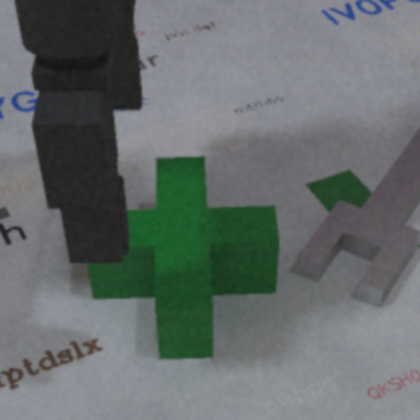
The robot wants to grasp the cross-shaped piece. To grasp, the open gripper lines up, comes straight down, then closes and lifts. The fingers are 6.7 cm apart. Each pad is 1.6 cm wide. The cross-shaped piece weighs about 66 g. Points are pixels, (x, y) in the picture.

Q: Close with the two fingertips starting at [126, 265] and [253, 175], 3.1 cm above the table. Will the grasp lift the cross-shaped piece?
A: No
